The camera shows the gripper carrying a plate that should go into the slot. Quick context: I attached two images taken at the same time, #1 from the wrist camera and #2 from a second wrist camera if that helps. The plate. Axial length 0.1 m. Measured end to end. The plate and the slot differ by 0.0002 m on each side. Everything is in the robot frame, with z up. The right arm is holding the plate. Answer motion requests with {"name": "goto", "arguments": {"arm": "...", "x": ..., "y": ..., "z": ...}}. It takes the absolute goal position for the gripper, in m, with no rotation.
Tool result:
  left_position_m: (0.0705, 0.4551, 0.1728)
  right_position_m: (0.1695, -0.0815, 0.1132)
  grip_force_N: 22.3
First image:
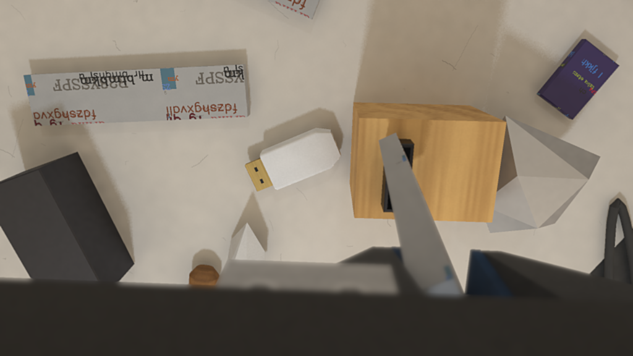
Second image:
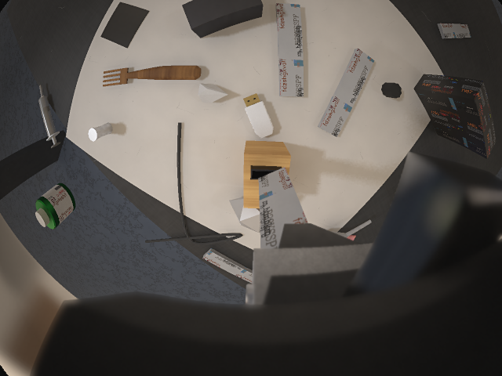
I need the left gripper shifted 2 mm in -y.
{"name": "goto", "arguments": {"arm": "left", "x": 0.0705, "y": 0.4531, "z": 0.1728}}
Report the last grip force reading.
22.3 N
